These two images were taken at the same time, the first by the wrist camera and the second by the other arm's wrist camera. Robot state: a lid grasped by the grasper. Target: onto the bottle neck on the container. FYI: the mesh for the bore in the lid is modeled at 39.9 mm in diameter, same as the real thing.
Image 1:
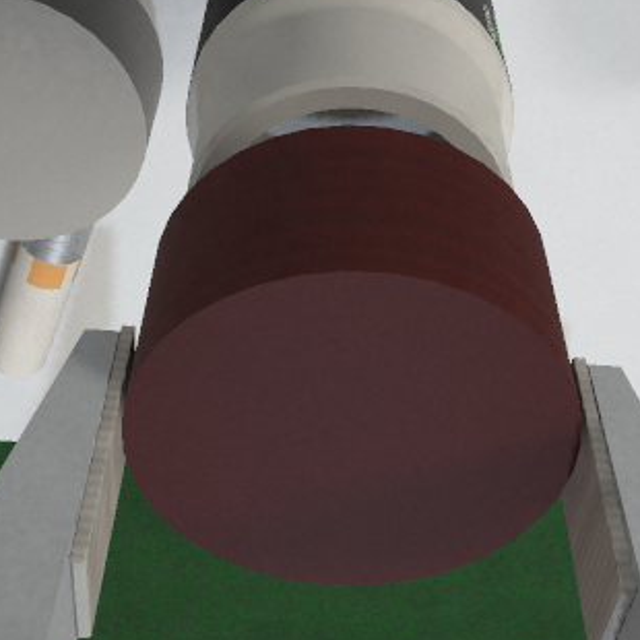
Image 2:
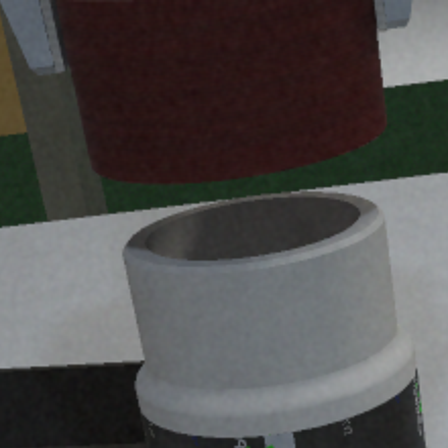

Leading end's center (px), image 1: (351, 288)
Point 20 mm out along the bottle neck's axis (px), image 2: (229, 84)
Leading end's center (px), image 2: (239, 143)
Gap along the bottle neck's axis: 0.0119 m
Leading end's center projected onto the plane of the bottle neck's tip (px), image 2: (252, 226)
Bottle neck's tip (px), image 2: (252, 226)
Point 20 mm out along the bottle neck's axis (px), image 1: (351, 340)
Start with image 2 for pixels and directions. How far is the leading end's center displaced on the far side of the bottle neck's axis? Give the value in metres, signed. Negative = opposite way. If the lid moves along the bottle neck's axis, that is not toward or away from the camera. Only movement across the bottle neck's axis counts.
0.0002
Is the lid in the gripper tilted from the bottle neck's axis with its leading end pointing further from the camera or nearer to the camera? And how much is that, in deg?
0°
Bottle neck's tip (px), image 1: (350, 224)
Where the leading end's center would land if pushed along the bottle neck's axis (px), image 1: (350, 222)
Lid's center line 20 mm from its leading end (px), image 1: (351, 425)
